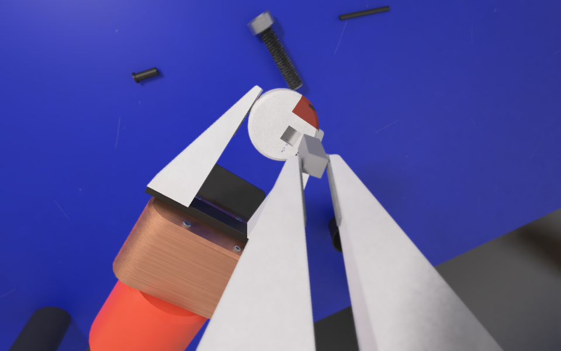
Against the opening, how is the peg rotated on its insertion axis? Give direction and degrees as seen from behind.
Anticlockwise 15°

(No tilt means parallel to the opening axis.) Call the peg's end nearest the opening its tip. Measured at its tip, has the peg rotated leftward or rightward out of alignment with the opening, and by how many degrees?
Rightward, 6°

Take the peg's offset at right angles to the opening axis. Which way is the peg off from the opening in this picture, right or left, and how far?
Right, 4.7 mm

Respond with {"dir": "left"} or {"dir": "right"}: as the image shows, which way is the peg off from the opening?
{"dir": "right"}

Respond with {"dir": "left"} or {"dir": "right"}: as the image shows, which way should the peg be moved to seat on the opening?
{"dir": "left"}

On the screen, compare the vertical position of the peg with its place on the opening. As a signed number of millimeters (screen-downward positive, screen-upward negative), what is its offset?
-3.0 mm

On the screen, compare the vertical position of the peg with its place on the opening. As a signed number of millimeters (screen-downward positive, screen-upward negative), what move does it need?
+3.0 mm

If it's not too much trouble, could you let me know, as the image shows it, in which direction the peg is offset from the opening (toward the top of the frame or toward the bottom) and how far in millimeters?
Toward the top of the frame, 3.0 mm

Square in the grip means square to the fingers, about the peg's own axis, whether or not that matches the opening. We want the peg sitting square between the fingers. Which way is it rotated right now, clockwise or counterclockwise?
Right now it's rotated clockwise, by 21°.

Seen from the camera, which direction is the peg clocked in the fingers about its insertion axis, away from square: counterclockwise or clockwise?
clockwise
